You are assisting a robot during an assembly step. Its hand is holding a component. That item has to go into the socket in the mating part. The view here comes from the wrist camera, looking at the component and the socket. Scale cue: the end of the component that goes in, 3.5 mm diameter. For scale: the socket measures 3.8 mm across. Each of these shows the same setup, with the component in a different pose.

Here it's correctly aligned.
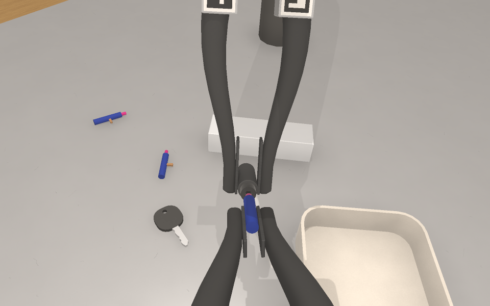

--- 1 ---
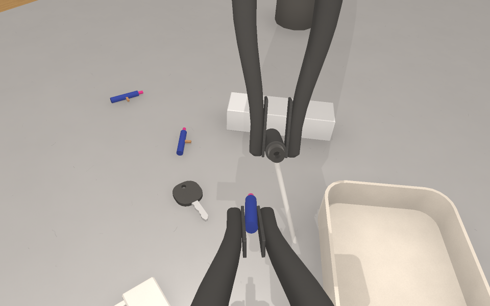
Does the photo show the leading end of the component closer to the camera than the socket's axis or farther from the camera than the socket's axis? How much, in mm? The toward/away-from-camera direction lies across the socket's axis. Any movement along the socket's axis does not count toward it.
Farther, 20.7 mm
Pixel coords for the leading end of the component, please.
[250, 195]

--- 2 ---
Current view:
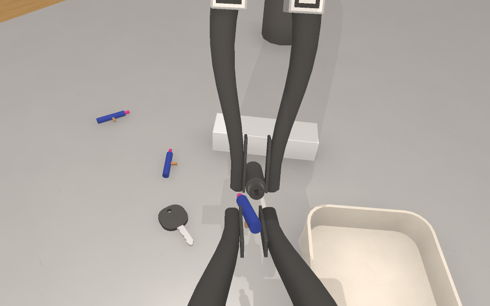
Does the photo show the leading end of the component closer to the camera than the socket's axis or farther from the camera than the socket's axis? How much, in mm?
Farther, 0.5 mm
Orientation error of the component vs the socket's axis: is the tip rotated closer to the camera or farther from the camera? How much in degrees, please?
Closer, 2°
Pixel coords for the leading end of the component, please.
[239, 195]

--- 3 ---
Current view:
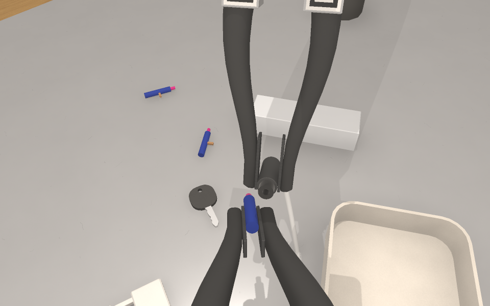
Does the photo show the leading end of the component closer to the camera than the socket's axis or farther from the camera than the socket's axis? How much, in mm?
Farther, 4.4 mm
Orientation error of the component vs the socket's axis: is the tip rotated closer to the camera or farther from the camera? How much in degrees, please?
Farther, 8°
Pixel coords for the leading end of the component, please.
[248, 195]
